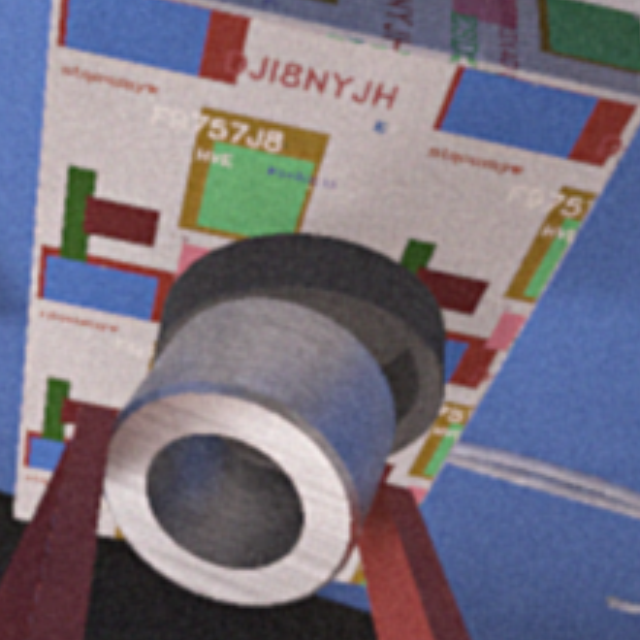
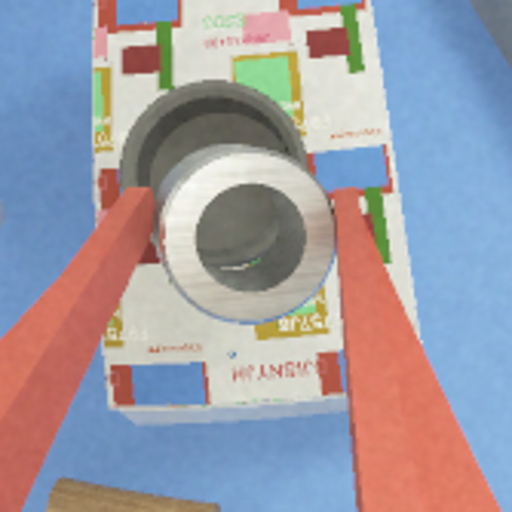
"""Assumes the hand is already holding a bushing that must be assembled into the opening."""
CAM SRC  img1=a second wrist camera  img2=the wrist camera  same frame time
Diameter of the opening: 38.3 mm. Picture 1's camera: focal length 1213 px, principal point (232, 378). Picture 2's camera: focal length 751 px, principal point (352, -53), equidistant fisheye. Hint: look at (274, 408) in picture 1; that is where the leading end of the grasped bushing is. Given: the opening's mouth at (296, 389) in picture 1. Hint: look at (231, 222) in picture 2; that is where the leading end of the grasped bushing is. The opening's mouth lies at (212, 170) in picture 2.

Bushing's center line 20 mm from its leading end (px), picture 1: (229, 491)
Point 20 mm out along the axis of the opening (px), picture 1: (285, 495)
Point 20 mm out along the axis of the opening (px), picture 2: (199, 152)
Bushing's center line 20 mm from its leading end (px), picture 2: (248, 236)
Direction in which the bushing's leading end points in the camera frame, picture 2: [-0.32, 0.22, 0.92]
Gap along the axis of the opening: 16.2 mm
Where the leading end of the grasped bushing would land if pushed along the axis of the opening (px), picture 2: (239, 231)
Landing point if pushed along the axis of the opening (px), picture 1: (284, 321)

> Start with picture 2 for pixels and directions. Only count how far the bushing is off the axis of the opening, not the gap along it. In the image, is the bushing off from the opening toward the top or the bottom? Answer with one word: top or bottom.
bottom

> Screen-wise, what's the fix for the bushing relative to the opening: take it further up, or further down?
Take it further up on the screen.

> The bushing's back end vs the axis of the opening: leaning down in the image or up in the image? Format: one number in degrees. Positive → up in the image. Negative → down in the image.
-14

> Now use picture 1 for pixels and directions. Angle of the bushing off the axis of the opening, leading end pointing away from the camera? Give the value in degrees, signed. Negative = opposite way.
18
